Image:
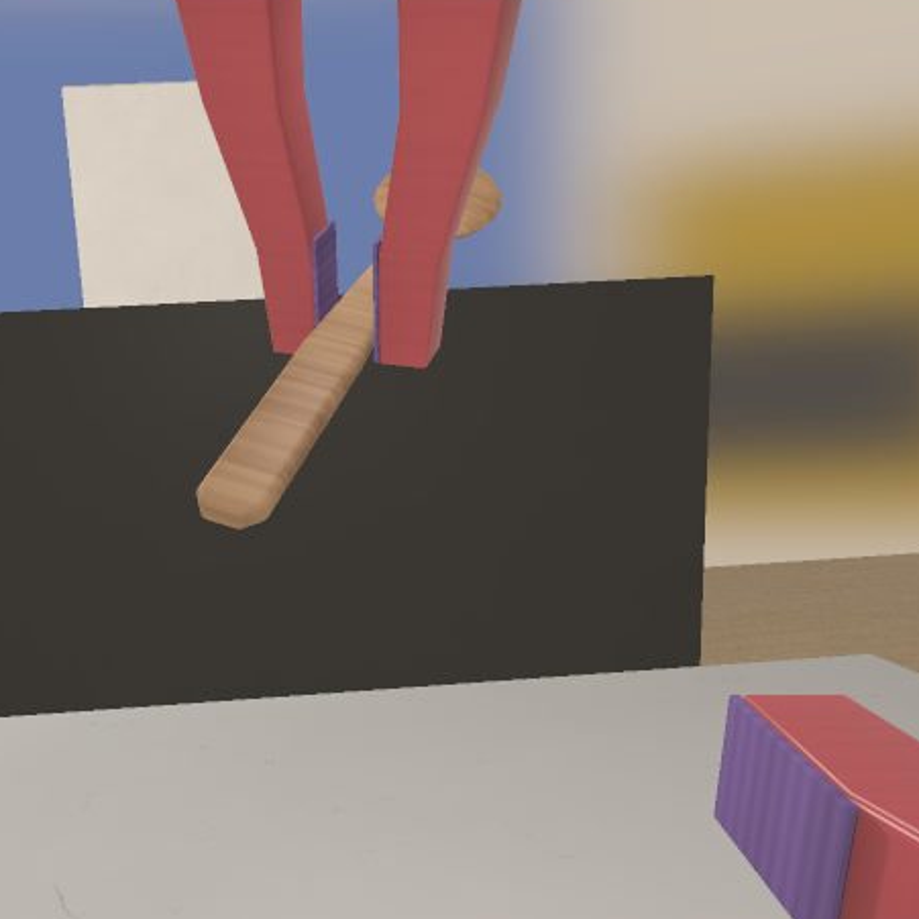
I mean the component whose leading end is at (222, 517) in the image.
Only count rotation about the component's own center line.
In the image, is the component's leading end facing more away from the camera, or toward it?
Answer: Toward
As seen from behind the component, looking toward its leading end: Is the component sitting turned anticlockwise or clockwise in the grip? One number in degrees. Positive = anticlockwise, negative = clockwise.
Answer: 10
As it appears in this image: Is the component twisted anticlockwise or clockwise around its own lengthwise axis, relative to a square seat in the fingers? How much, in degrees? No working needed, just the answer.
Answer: Clockwise, 10 degrees
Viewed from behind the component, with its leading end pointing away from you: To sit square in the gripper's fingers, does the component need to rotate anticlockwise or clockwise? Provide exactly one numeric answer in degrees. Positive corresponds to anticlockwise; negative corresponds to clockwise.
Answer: -10
